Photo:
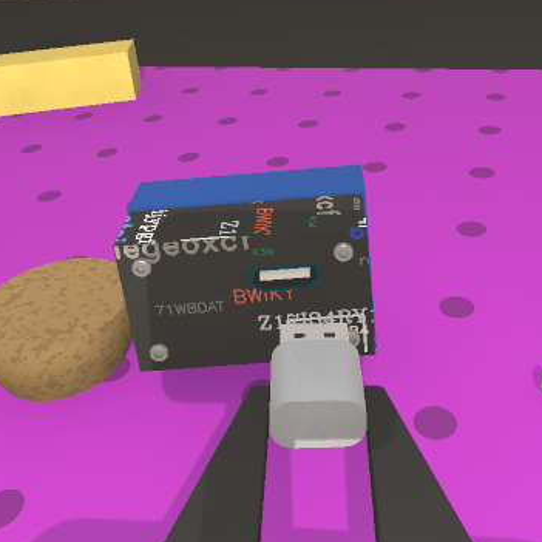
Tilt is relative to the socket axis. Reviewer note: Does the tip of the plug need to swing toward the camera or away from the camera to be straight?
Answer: The tip needs to swing 2° toward the camera.
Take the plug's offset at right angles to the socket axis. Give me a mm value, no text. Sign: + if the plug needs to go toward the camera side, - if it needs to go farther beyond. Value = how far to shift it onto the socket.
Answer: 6.4
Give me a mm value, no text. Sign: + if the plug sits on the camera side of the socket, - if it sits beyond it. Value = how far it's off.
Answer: -6.4
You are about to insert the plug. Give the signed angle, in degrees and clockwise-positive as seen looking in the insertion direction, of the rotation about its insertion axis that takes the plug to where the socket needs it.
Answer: -5°
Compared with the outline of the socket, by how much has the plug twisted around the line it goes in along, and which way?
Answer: Clockwise, 5°.
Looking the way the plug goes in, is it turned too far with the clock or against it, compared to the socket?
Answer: With it
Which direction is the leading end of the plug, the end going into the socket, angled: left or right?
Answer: left
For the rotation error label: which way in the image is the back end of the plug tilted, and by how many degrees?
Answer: Right, 2°
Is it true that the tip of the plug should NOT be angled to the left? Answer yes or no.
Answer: yes
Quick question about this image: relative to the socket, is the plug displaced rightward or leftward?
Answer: It's displaced rightward.
